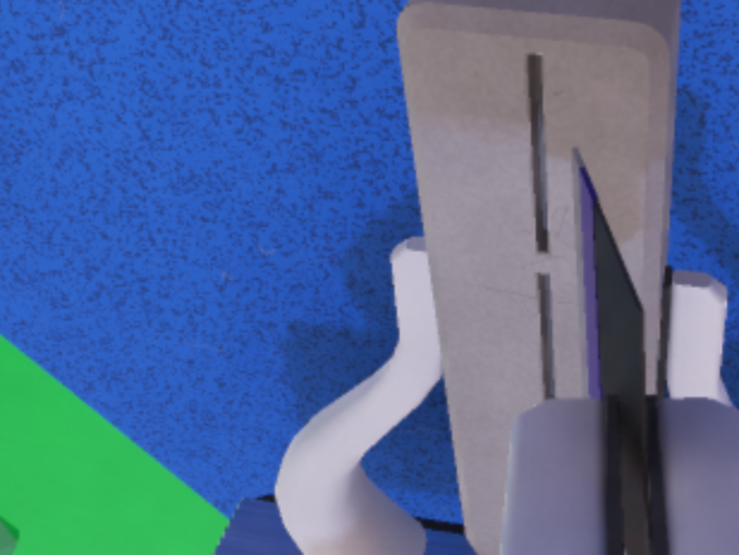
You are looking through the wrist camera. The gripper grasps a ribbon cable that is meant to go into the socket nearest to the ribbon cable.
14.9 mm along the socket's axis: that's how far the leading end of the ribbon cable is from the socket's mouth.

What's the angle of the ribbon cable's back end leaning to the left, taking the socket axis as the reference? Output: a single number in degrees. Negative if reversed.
-16.7

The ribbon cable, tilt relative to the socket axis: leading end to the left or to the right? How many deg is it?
left, 16.7 degrees

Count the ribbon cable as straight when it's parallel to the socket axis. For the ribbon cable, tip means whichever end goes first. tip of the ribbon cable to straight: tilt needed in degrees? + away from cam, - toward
-20.7°

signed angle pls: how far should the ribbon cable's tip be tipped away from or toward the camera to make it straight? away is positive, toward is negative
-20.7°

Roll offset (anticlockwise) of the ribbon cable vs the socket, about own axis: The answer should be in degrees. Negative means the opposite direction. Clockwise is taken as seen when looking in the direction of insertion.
1.6
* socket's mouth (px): (538,162)
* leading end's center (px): (580,280)
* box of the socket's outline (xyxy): [526, 55, 548, 255]
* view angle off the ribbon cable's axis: 34.9 degrees
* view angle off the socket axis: 44.8 degrees
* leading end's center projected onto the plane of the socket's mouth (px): (603,174)
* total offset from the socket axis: 7.4 mm
